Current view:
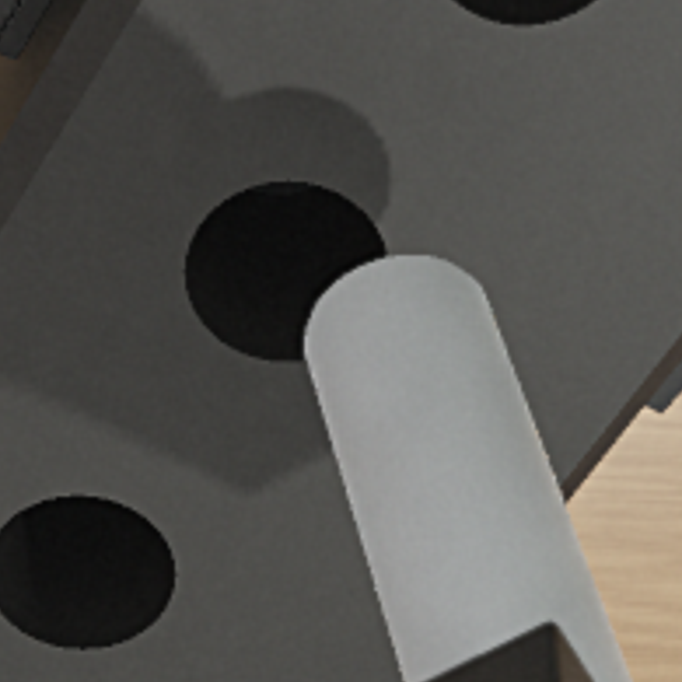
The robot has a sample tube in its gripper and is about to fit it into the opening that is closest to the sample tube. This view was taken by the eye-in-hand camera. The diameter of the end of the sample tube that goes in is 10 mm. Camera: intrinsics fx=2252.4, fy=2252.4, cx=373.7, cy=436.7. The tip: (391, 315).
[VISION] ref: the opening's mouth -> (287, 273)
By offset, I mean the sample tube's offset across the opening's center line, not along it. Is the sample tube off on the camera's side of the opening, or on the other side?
the camera's side

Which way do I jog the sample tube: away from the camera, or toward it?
away

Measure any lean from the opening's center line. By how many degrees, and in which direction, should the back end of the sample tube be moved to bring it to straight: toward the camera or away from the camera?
19°, toward the camera

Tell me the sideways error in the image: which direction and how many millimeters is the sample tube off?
Right, 6 mm

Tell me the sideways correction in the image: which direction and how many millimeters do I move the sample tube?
Left, 6 mm

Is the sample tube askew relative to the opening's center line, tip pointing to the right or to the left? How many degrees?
10° left

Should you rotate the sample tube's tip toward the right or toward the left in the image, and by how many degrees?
Toward the right, 10°
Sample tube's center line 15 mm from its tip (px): (467, 535)
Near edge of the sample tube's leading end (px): (393, 256)
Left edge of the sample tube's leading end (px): (309, 333)
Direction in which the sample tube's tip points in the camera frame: [-0.24, -0.75, 0.61]
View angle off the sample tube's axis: 49°

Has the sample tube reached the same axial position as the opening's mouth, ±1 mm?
No
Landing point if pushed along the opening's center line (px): (379, 218)
